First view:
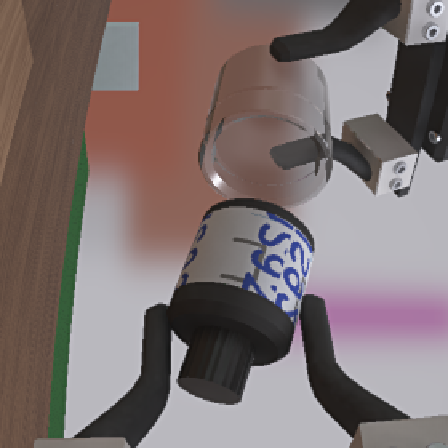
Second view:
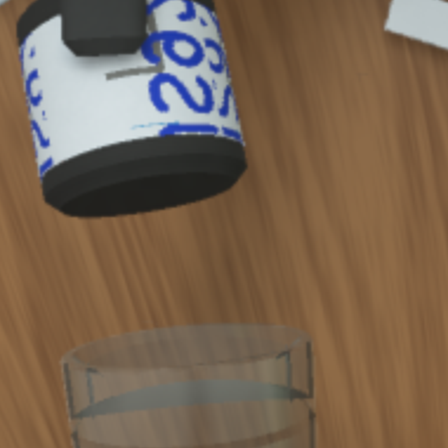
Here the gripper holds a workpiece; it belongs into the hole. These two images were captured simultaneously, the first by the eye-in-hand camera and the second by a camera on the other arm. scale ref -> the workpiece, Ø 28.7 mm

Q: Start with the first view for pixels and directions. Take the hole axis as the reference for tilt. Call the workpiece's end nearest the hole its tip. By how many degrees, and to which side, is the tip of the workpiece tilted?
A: 9° to the right

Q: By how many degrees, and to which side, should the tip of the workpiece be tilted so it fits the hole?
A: 9° to the left

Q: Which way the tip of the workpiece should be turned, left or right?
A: It should be turned to the left.

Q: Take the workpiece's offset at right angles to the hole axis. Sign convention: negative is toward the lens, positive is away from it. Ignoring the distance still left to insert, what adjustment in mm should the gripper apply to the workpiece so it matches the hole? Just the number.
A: -3.3

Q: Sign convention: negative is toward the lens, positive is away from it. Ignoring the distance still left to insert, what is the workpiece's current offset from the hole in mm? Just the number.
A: 3.3

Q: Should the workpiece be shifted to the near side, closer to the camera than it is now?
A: Yes

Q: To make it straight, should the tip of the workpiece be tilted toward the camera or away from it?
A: The tip should be tilted 5° away from the camera.
